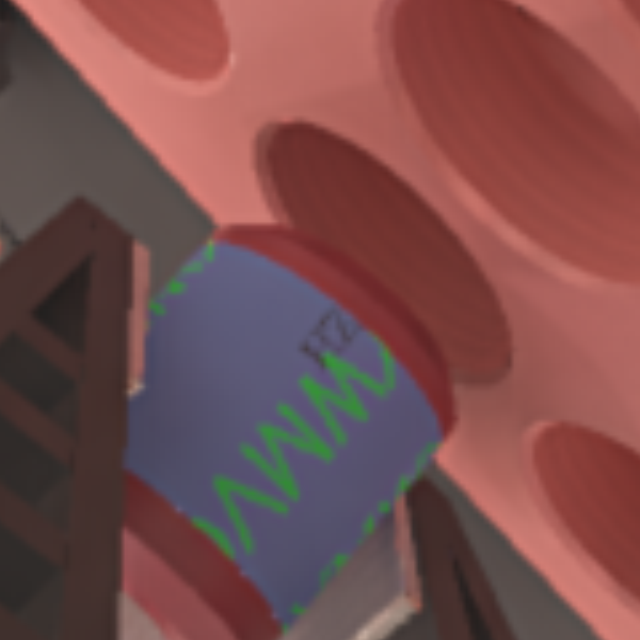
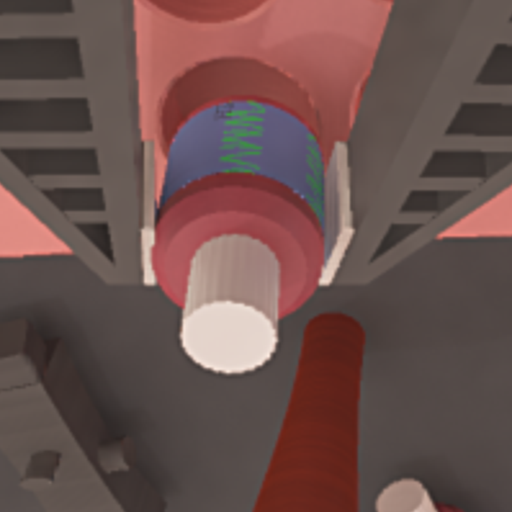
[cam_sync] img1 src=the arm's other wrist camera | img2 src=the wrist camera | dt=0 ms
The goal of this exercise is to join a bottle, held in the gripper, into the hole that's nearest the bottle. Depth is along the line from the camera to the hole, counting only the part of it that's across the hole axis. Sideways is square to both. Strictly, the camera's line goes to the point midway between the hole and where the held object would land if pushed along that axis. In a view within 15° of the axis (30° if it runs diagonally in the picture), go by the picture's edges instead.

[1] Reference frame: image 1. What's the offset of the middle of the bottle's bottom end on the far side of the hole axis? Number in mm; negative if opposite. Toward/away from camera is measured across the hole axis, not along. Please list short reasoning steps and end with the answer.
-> Image 1: leading end at x=351, y=311, hole at x=379, y=256
Image 2: leading end at x=247, y=154, hole at x=238, y=131
Let g be the gap along the axis, d the offset away from image 1's camera, and s the offset downward in image 1
s ≈ 1.4 mm
In image 1 it looks 3.9 mm out along the axis: 0.92 g + 0.38 d = 3.9
In image 2 it looks 2.6 mm out along the axis: 0.52 g + 0.75 d - 0.4 s = 2.6
Solving: g = 3.5 mm, d = 1.8 mm
Answer: 1.8
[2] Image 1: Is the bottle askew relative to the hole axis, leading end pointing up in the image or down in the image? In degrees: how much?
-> Up, 5°
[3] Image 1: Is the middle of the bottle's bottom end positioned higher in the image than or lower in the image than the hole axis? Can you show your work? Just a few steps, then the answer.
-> Leading end at x=351, y=311, hole at x=379, y=256
Gap along the axis ≈ 3.5 mm
Pushed straight in, it lands at x=386, y=278
Its miss has a component of 21.1 px down in the image
Scale that way ≈ 14.84 px/mm
Offset = 21.1 / 14.84 = 1.4 mm
Answer: Lower
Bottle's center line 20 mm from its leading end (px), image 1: x=158, y=533
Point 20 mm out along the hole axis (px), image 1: x=168, y=454
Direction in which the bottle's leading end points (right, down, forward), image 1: [0.64, -0.65, 0.41]
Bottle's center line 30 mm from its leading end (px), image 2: x=232, y=295
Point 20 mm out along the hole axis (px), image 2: x=212, y=212
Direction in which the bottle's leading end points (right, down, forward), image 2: [0.11, -0.64, 0.76]
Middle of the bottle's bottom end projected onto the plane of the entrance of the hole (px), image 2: x=251, y=141
